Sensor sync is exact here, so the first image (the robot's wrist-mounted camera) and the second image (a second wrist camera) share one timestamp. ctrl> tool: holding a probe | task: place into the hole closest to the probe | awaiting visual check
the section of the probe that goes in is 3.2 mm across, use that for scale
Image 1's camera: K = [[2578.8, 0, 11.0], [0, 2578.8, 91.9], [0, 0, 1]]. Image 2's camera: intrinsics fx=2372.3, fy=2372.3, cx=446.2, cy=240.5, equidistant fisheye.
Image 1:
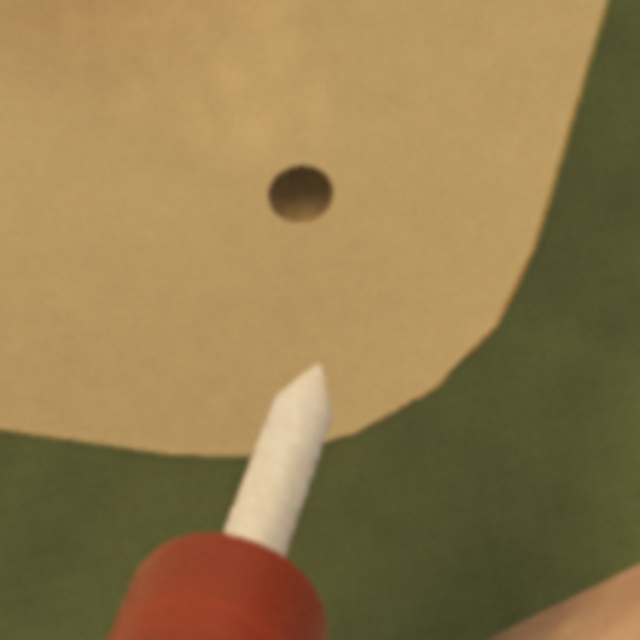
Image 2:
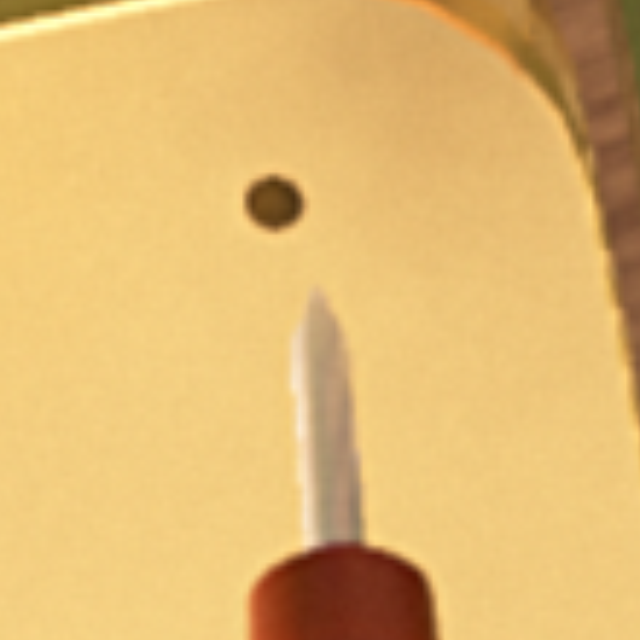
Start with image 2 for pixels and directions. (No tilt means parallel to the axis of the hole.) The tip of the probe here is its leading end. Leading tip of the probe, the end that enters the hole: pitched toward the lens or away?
Toward the lens
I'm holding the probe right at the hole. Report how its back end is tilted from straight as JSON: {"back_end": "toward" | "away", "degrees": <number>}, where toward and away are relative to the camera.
{"back_end": "away", "degrees": 15}
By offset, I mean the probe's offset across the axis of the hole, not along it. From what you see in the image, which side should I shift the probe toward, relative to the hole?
The left
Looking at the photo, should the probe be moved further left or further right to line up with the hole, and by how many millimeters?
Further left, 3.2 mm
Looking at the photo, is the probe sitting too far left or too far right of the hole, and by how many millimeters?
Too far right, 3.2 mm
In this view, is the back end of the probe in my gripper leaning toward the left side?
No
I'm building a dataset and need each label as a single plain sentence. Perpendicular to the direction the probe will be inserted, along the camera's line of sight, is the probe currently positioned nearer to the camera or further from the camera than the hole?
It is positioned nearer to the camera.
